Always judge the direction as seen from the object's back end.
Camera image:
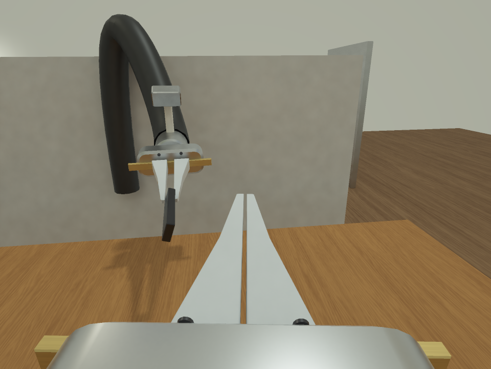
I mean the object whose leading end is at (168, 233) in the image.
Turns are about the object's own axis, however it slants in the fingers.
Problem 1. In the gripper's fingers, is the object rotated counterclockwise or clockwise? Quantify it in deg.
counterclockwise, 18.7°
